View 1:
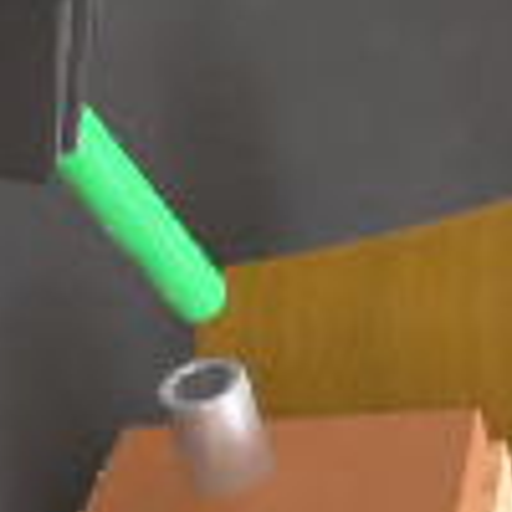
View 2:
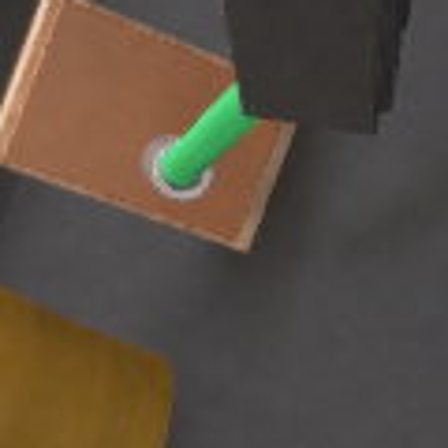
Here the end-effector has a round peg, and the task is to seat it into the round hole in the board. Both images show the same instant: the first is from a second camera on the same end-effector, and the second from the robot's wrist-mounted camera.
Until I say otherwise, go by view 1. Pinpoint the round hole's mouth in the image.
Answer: [199, 382]
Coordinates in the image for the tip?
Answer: [201, 298]
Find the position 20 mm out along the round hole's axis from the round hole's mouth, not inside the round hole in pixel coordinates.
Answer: [157, 257]
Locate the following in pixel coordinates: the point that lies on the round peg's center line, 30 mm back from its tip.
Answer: [100, 176]
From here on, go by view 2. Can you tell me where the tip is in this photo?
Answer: [179, 168]
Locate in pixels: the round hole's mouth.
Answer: [184, 170]
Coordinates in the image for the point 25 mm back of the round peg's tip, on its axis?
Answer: [233, 115]
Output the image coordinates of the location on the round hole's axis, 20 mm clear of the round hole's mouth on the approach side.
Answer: [206, 182]
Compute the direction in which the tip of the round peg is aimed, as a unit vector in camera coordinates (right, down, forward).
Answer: [-0.46, 0.30, 0.83]
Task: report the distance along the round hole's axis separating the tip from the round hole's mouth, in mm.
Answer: 13.4 mm
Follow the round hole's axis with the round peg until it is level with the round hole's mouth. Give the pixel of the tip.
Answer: [165, 161]
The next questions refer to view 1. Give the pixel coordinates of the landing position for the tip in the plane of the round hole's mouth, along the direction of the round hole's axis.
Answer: [228, 381]
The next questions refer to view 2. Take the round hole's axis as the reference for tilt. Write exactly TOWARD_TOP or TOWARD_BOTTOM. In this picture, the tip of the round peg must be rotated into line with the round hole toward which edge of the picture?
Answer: TOWARD_TOP
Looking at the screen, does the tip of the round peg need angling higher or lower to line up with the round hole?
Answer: Higher
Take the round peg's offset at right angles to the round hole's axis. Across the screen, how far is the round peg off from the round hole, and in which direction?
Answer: 3.8 mm to the left
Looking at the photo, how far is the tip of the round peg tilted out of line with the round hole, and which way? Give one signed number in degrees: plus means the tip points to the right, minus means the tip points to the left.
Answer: -11.7°
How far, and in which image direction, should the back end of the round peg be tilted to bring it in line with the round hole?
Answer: 11.7° to the left
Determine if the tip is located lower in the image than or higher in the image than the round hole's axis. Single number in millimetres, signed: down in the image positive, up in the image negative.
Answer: -1.9
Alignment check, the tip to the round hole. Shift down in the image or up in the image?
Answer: down
